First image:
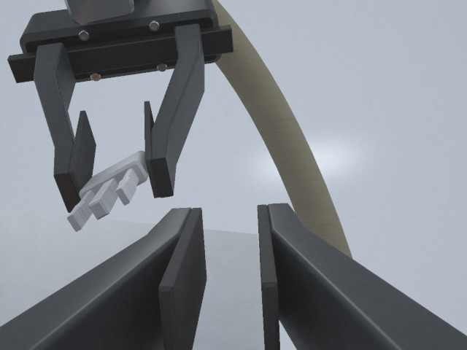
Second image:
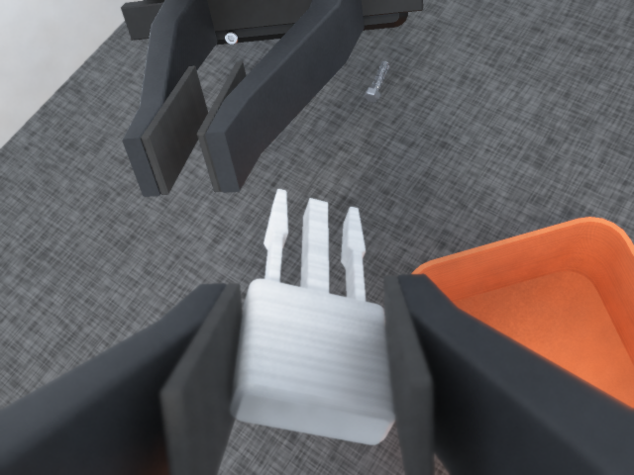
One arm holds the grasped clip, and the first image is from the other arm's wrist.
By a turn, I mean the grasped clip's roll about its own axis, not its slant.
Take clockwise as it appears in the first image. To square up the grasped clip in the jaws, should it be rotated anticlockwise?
no
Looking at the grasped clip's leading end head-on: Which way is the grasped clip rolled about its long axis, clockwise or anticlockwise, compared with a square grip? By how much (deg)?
anticlockwise, 20°
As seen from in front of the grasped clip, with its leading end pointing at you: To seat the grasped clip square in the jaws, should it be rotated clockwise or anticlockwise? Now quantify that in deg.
clockwise, 20°
